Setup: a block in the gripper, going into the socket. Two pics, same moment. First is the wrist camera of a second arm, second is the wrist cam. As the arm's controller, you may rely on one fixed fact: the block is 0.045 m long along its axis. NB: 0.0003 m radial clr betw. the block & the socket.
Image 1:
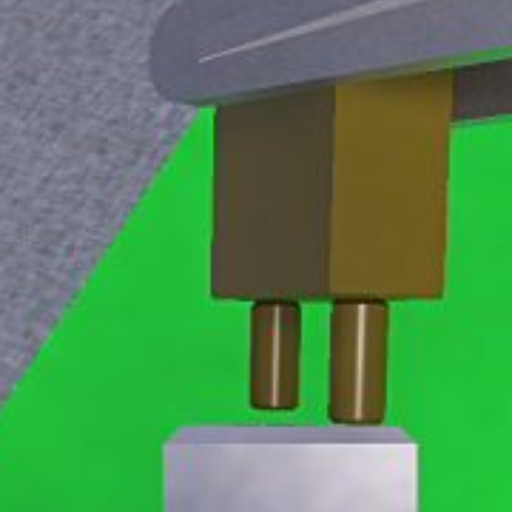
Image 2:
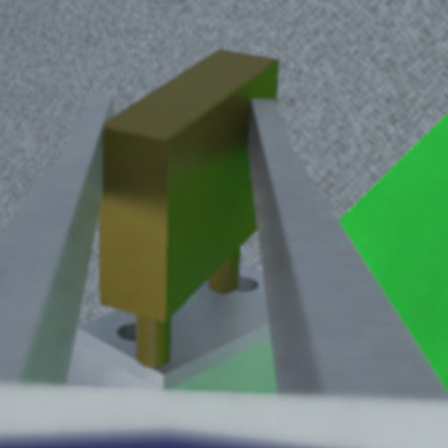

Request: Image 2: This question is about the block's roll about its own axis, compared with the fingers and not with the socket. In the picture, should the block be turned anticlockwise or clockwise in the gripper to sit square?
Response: anticlockwise
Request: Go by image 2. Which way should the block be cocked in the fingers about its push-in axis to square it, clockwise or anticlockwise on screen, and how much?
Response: anticlockwise, 26°
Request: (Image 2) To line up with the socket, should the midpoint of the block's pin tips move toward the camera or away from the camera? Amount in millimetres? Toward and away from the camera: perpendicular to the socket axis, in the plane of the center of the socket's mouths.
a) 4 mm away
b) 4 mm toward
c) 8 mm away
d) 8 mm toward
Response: c
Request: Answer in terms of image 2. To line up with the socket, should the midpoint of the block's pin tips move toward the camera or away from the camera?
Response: away
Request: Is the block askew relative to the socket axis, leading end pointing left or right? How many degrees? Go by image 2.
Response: 0°
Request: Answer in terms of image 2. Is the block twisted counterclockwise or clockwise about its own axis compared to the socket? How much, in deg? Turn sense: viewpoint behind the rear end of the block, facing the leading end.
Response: counterclockwise, 18°
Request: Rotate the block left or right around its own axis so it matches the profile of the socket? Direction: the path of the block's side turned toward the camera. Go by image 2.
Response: left
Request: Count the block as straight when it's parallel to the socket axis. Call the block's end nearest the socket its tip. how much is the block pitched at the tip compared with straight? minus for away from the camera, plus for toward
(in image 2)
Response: -3°
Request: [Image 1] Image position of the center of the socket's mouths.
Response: [266, 424]
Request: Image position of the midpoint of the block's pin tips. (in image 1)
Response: [312, 416]
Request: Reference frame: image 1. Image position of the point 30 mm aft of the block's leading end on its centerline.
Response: [320, 143]
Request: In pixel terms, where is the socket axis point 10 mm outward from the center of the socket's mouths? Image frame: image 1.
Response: [266, 337]
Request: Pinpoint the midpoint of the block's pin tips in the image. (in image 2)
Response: [190, 321]
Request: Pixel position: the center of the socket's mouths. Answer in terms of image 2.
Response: [190, 307]
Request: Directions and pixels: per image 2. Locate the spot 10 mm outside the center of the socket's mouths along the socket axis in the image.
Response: [192, 258]
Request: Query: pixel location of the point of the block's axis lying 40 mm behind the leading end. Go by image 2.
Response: [195, 116]
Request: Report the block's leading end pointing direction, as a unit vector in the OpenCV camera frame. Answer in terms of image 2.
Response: [-0.01, 0.93, 0.37]
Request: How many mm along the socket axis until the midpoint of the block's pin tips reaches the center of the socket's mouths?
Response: 1 mm
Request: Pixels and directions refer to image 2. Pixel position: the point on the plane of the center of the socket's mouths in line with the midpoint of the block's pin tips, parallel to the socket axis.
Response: [190, 326]
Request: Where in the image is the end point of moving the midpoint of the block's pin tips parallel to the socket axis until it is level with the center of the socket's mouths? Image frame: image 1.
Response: [312, 425]
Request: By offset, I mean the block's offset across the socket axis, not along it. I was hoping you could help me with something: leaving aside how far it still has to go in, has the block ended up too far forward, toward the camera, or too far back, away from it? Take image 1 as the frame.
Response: forward
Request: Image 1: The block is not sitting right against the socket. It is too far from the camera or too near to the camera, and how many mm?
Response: Too near to the camera, by 6 mm.
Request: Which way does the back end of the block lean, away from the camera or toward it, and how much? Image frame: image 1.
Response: Toward the camera, 2 degrees.
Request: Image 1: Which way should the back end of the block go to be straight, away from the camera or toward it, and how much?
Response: Away from the camera, 2 degrees.
